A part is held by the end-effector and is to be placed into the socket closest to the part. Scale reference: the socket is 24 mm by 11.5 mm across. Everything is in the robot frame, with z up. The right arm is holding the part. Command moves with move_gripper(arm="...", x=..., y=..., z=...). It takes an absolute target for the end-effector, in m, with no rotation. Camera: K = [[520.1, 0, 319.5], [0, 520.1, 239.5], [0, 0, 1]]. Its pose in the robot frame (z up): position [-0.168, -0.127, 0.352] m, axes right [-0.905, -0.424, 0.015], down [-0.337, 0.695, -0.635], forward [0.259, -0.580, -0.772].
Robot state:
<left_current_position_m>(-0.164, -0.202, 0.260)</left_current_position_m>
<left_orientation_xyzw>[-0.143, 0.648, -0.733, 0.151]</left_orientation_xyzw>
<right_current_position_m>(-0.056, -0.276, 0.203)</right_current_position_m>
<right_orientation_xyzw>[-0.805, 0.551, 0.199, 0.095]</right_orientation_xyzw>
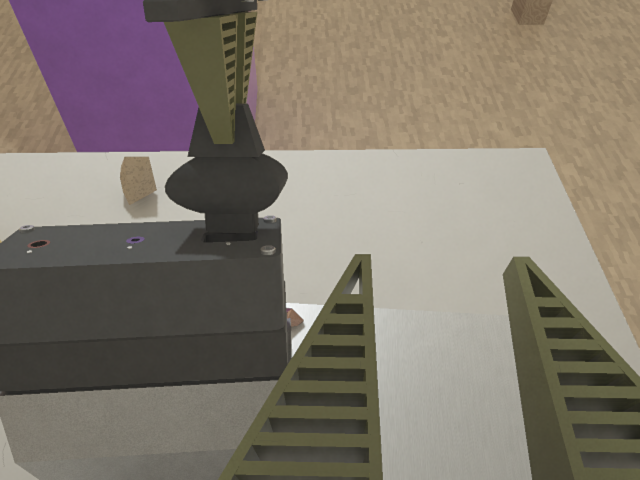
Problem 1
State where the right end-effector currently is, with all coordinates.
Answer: (-0.056, -0.276, 0.203)
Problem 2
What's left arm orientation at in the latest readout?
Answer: [-0.143, 0.648, -0.733, 0.151]
